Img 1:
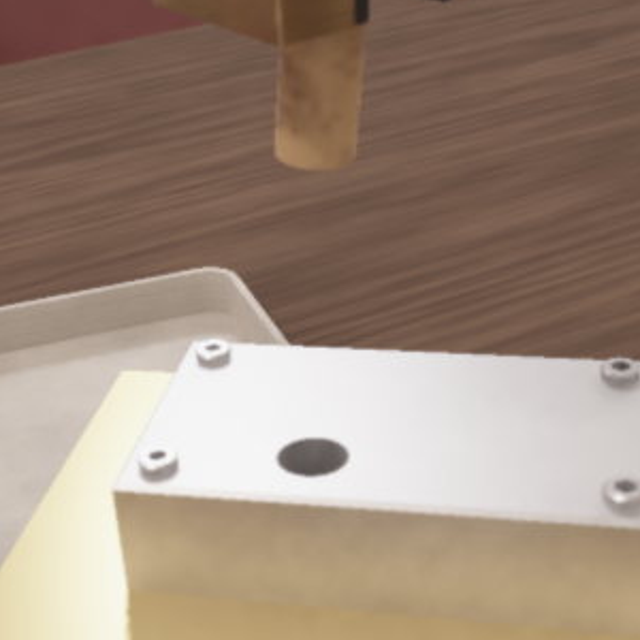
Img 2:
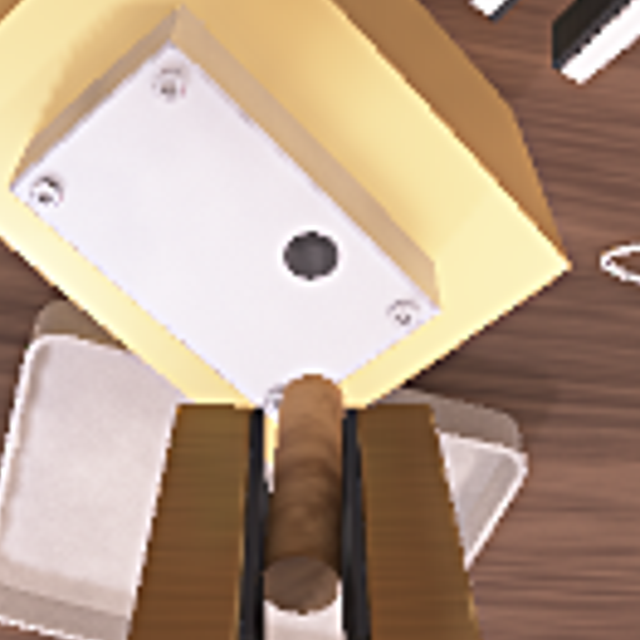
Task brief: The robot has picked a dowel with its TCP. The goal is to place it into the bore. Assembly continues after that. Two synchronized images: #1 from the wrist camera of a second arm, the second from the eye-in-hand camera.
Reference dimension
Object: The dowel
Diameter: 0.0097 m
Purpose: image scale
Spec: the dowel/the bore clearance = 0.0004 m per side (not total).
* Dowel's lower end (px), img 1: (315, 153)
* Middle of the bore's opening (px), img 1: (312, 456)
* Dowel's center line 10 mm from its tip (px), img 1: (320, 71)
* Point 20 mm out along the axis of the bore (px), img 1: (306, 330)
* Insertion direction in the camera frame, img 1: [0.07, 0.84, 0.54]
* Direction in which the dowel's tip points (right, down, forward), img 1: [-0.03, 0.80, 0.59]
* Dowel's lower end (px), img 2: (312, 401)
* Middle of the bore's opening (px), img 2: (311, 256)
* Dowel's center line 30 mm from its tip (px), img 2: (303, 532)
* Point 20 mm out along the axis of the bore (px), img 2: (311, 320)
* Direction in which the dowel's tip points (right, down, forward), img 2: [0.04, -0.39, 0.92]
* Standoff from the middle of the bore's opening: 45 mm
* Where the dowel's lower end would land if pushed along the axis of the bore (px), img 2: (311, 240)
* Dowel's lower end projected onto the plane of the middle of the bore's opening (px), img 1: (328, 466)
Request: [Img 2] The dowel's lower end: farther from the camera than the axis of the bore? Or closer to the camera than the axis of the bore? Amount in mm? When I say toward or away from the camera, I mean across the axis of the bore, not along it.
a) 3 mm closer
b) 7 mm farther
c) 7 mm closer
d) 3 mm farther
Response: a
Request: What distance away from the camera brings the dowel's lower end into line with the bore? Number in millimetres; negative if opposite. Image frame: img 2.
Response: 3
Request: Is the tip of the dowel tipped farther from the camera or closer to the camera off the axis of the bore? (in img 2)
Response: Farther
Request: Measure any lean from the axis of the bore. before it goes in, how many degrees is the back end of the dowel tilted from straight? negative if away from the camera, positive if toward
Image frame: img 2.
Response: +6°
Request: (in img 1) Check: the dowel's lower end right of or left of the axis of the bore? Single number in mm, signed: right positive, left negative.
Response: 2
